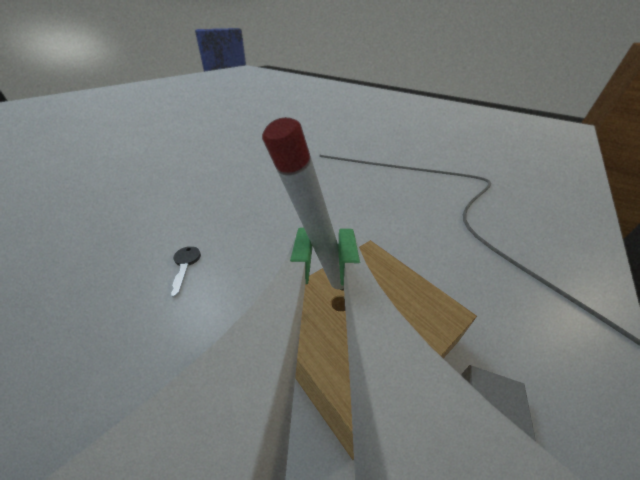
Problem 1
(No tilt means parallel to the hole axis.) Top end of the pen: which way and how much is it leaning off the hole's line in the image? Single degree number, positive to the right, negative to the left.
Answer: -11°
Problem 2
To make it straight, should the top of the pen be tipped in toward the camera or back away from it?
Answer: It should be tipped 19 degrees back away from the camera.
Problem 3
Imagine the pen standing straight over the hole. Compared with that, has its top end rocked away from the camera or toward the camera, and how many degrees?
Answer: Toward the camera, 19 degrees.
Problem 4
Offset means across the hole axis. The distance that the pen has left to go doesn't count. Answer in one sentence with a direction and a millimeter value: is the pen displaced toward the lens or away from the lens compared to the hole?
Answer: It is displaced 1.6 mm away from the lens.
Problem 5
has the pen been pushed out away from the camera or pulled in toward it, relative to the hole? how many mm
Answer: pushed out away from the camera, 1.6 mm
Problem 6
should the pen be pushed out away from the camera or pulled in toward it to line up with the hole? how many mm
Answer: pulled in toward the camera, 1.6 mm
